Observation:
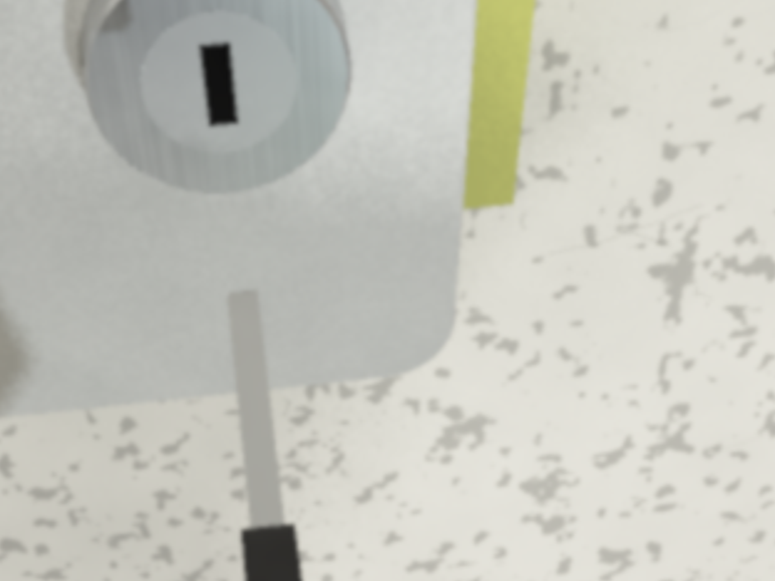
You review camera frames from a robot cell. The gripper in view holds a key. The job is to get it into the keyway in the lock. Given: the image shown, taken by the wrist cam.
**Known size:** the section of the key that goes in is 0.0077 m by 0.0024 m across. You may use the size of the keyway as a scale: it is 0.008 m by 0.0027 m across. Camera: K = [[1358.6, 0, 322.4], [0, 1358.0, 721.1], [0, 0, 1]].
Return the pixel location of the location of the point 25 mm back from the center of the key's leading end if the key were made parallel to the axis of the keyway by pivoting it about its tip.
(270, 555)

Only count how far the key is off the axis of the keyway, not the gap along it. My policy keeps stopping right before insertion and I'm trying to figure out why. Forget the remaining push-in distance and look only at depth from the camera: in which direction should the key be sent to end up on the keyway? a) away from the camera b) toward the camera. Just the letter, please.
b

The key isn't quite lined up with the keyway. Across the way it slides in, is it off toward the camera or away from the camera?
away

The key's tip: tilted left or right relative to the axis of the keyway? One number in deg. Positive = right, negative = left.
0.0

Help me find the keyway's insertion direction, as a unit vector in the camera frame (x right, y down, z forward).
[-0.11, -0.87, 0.49]

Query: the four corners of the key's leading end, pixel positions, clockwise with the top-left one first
(227, 292), (256, 289), (259, 311), (229, 314)

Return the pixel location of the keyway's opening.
(219, 85)

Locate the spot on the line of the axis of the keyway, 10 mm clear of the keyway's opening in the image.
(227, 161)

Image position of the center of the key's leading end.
(243, 302)

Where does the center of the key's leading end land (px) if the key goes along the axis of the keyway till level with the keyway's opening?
(221, 100)

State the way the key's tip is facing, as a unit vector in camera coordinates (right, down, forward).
[-0.11, -0.87, 0.49]
